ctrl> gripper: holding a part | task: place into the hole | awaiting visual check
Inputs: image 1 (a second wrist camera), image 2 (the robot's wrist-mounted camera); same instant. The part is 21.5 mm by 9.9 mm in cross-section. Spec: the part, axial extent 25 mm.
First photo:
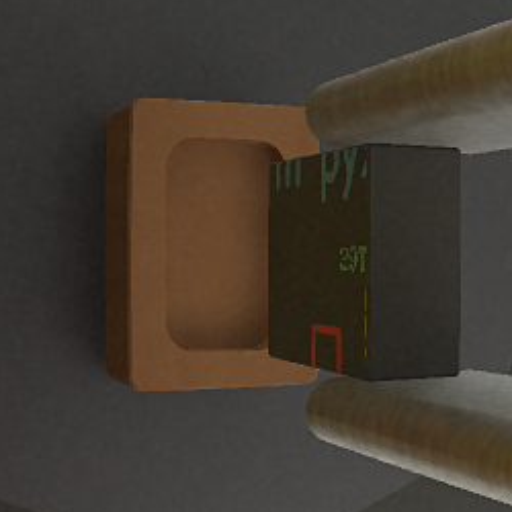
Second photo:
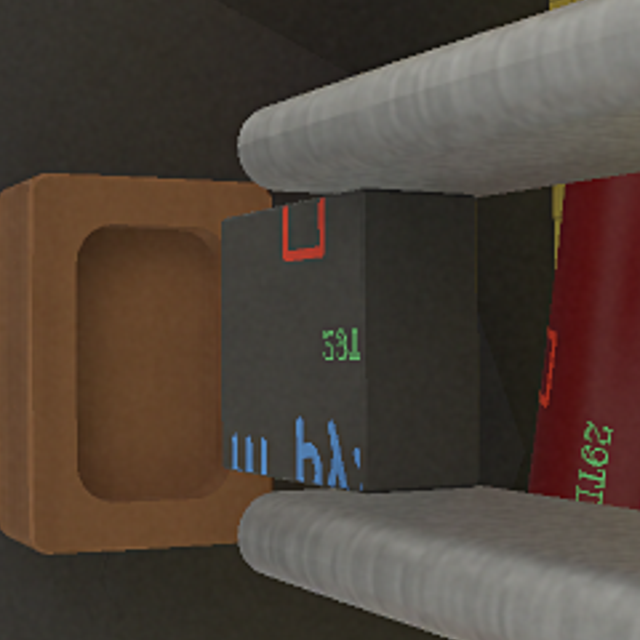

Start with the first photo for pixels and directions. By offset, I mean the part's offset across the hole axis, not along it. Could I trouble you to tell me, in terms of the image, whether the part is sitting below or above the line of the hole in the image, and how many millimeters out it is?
Below, 2 mm
